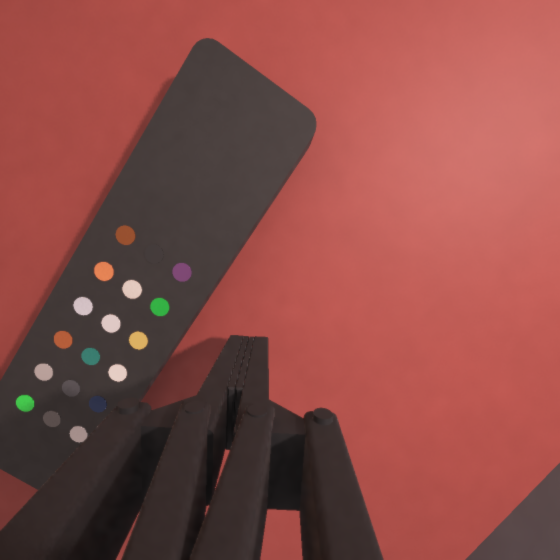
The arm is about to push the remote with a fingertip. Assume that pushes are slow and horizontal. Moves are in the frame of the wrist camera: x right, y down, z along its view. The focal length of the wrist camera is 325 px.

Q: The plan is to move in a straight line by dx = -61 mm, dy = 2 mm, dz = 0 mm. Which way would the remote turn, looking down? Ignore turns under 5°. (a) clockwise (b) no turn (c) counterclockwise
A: a

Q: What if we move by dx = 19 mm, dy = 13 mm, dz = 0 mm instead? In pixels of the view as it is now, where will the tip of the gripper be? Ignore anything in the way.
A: [295, 391]
